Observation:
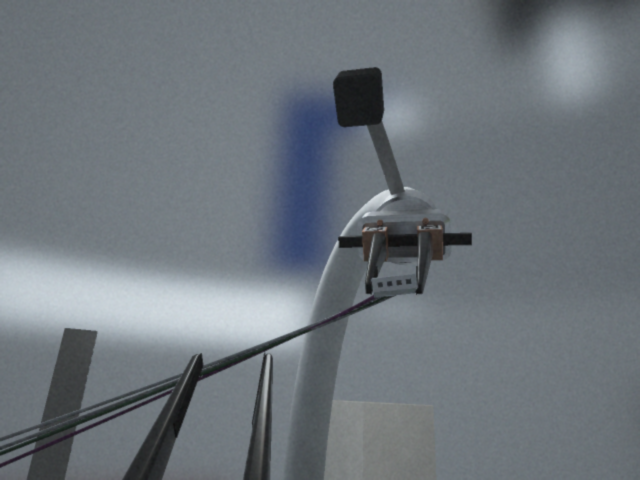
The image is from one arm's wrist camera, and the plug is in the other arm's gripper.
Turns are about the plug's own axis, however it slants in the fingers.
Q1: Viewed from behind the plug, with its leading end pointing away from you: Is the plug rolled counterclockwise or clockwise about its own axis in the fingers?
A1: Clockwise
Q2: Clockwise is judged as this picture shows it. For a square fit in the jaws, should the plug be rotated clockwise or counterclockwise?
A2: Clockwise
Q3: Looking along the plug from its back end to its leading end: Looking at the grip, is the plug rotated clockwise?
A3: Yes
